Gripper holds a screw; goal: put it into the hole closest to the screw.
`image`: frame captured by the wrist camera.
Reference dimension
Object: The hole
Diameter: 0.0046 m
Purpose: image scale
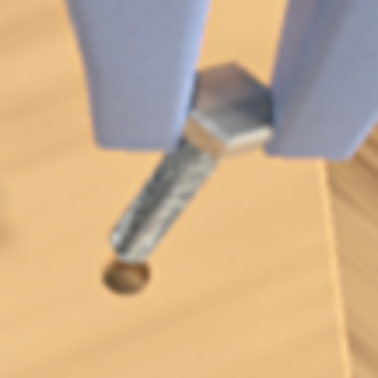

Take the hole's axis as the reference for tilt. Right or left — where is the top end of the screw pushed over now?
It is pushed over to the right.
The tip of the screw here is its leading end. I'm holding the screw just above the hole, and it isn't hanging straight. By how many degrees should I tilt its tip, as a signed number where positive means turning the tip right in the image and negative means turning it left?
13°
